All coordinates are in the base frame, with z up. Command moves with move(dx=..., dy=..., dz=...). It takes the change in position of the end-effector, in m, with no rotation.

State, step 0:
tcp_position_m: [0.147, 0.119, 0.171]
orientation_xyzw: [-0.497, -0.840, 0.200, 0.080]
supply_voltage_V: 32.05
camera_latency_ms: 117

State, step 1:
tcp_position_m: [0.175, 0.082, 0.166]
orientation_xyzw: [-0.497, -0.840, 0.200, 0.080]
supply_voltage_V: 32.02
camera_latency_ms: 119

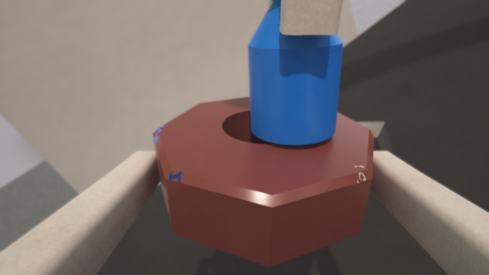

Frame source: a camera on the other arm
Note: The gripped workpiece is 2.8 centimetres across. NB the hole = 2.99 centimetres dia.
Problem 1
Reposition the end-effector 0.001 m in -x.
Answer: move(dx=-0.001, dy=0.000, dz=0.000)
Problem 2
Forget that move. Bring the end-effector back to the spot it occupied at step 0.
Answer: move(dx=-0.028, dy=0.037, dz=0.005)
